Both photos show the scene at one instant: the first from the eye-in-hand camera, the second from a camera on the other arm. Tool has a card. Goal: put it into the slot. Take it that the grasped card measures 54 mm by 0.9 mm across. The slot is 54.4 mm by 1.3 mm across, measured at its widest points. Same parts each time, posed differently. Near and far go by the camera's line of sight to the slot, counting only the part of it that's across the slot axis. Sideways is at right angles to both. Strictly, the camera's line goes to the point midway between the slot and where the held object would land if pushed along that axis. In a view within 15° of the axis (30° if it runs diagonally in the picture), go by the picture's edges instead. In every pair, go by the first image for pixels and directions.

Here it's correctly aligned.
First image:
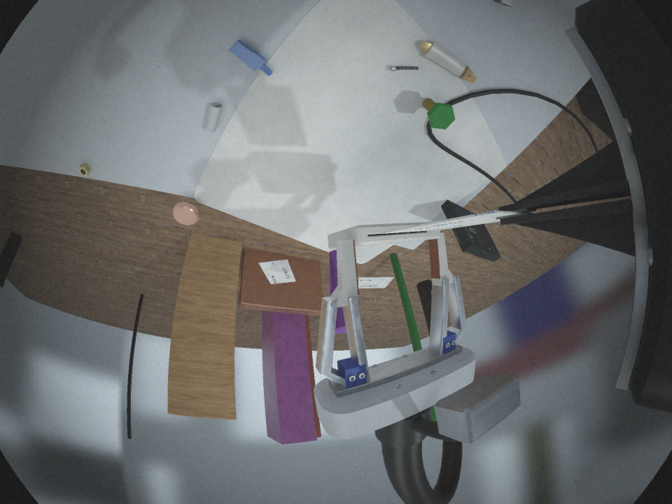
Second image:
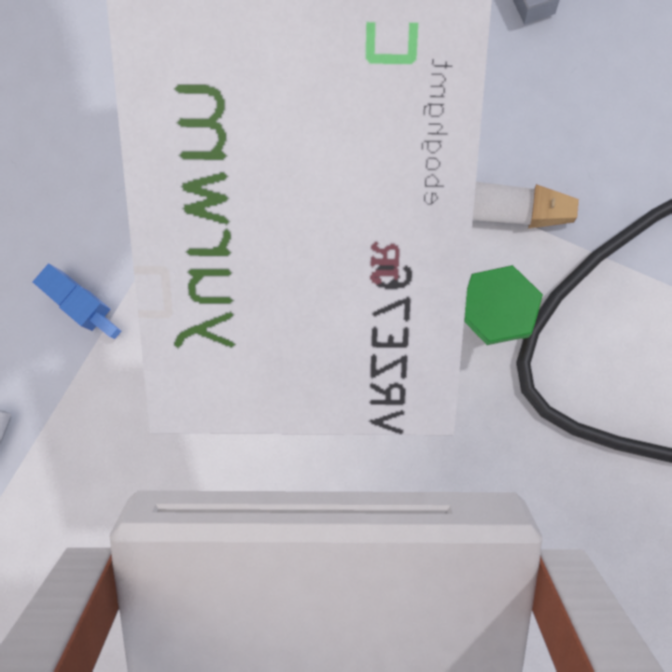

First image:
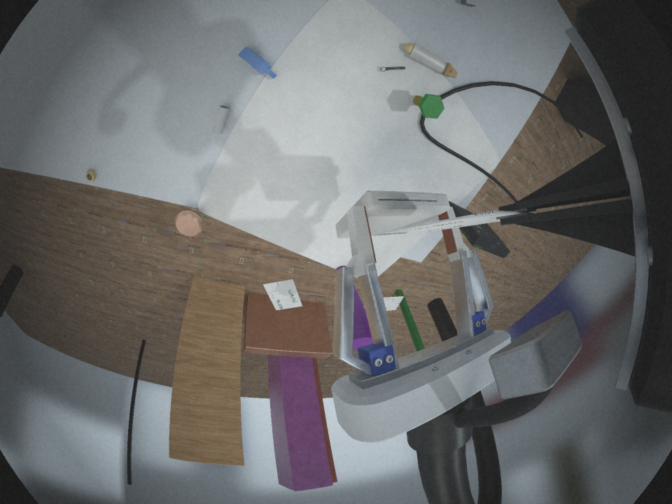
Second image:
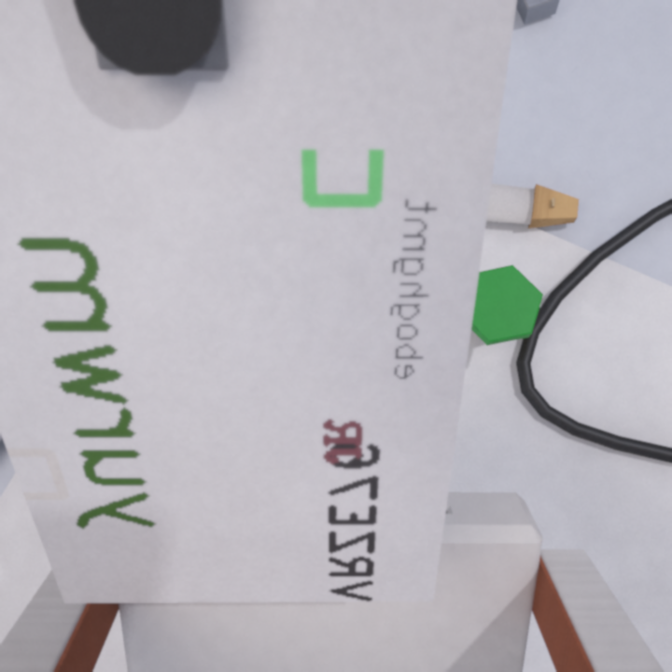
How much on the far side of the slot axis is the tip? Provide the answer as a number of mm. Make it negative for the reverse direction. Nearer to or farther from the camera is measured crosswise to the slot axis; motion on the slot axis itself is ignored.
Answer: -16.3
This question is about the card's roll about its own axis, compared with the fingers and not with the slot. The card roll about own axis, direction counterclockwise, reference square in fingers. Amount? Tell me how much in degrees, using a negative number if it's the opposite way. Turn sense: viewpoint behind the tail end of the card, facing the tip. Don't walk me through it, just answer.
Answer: 0.0
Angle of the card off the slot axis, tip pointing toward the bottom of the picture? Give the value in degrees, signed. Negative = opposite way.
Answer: -10.7
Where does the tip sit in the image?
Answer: [412, 231]
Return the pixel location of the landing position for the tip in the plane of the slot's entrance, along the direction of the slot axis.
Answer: [411, 231]

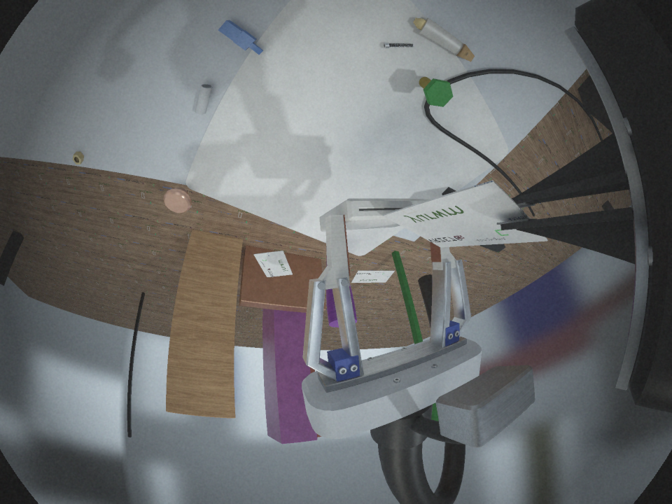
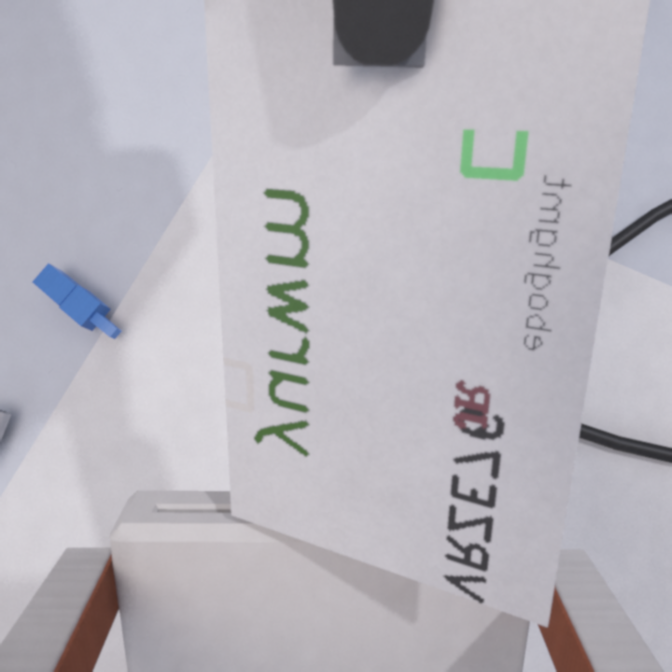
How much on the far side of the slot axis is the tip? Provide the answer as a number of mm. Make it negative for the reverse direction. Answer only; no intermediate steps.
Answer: 8.9
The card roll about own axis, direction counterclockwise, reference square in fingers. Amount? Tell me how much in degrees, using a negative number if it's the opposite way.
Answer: -27.0
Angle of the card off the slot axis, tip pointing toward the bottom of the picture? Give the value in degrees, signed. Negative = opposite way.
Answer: 0.0
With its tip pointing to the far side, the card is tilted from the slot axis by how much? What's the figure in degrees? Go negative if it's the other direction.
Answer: 0.0
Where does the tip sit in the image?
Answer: [414, 232]
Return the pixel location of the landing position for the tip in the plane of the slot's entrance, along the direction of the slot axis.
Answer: [412, 232]
